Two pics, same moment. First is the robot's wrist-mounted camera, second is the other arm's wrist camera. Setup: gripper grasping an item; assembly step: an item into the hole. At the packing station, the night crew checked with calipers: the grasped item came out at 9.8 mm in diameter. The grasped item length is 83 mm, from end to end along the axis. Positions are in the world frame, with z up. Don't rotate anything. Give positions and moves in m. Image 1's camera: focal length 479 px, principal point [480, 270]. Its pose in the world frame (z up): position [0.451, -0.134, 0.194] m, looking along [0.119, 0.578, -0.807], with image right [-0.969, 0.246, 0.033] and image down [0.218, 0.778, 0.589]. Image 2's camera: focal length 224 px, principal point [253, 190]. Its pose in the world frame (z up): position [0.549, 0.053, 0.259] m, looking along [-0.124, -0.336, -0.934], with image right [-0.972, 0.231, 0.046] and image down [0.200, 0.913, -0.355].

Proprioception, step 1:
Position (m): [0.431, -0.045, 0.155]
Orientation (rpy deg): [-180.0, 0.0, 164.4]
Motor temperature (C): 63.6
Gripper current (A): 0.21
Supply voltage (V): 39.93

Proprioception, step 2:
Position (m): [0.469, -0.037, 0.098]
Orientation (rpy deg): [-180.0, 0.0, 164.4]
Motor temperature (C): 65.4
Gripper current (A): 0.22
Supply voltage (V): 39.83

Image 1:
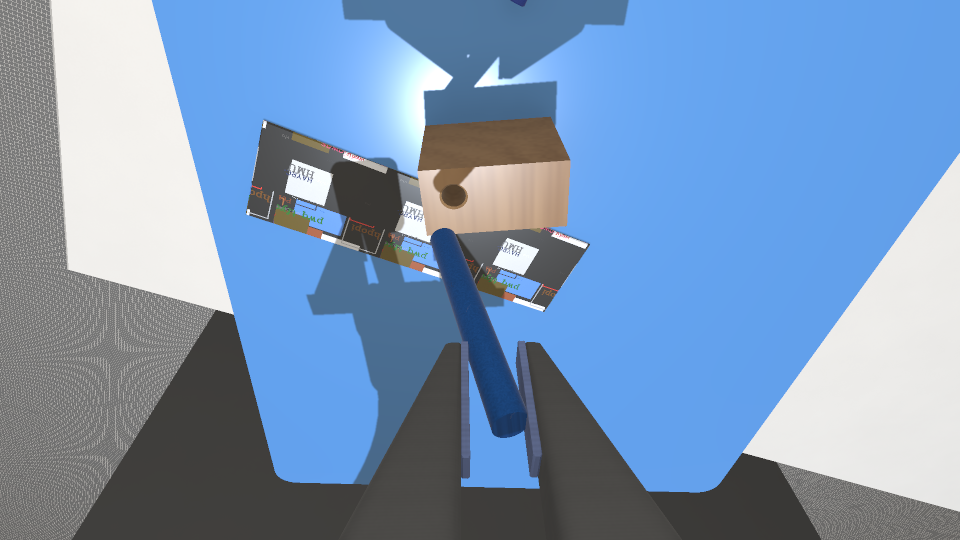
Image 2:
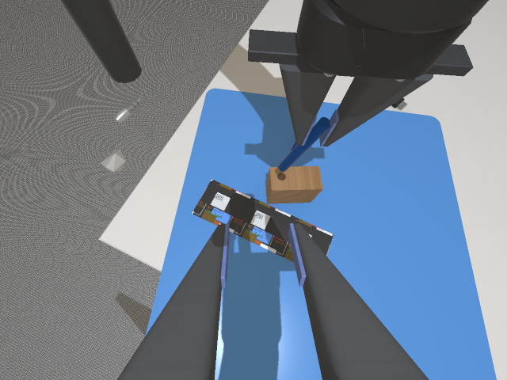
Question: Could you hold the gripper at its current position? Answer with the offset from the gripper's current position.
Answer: [0.000, 0.000, 0.000]

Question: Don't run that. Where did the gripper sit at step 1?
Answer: [0.431, -0.045, 0.155]
